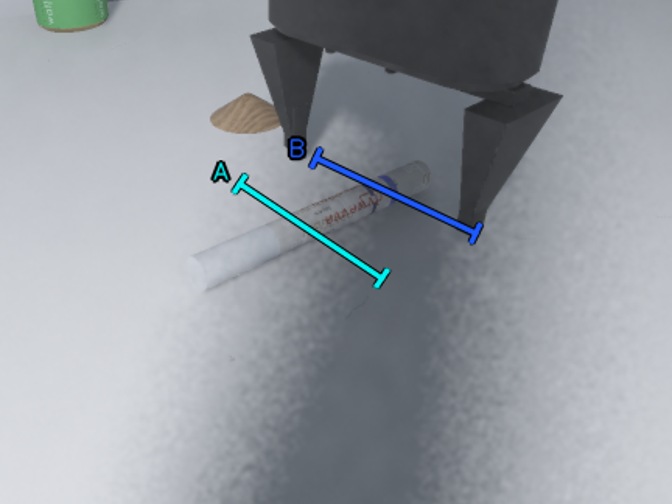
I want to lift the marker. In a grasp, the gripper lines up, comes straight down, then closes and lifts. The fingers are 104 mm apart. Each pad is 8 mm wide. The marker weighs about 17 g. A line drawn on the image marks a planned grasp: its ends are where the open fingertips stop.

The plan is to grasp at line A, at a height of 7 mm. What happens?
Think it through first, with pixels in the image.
Open fingertips: (239, 183) and (381, 278)
Way in: clear.
The fingers overlap it by 9 mm from their tips.
Width at the pads: 15 mm
Once gripped, the pads press on it head-on.
Weight: about 17 g
Center of mass: (317, 220), 8 mm horizontally from the middle of where it's gripped
The pads can hold that.
Answer: It's held firmly, and lifts cleanly.
